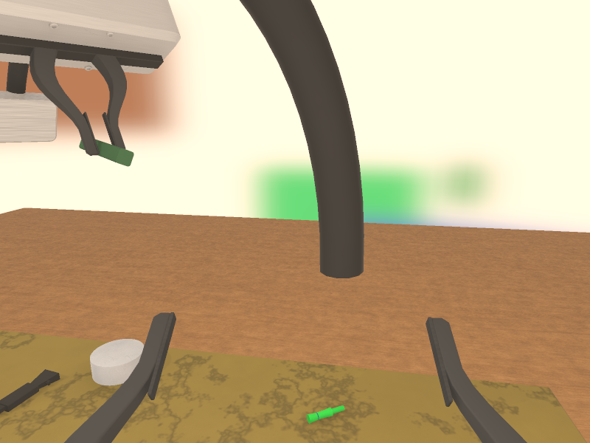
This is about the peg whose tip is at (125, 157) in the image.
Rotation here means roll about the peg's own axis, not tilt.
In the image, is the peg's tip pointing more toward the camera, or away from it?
Toward
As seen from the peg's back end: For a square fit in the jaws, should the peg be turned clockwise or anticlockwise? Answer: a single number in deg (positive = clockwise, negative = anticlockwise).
+23
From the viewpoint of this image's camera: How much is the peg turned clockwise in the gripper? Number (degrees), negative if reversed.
+23
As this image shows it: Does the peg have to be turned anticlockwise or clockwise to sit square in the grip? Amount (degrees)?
Anticlockwise, 23°
